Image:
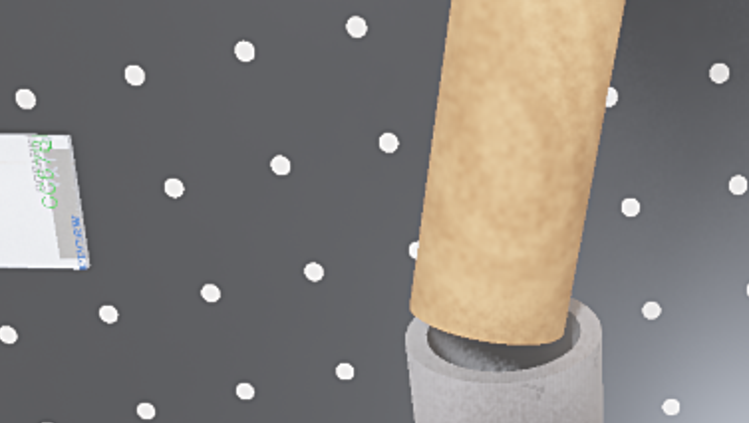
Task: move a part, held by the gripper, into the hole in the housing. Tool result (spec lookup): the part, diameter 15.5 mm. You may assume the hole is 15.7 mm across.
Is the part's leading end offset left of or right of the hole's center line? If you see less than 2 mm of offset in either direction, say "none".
none
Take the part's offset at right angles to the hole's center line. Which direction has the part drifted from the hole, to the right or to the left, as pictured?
It has drifted to the left.
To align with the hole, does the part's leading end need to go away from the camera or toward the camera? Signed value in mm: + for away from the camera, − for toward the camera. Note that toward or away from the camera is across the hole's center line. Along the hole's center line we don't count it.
1.5
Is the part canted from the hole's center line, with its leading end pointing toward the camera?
yes
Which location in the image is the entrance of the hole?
(504, 332)
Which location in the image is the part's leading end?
(487, 318)
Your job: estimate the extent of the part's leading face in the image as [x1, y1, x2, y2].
[409, 294, 563, 344]
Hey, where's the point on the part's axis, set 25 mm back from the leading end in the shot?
(528, 61)
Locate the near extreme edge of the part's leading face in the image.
(492, 342)
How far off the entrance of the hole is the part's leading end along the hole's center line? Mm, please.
2.5 mm
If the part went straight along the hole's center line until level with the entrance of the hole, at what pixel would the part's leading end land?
(489, 339)
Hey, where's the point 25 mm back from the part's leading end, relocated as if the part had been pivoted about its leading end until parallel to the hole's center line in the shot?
(469, 69)
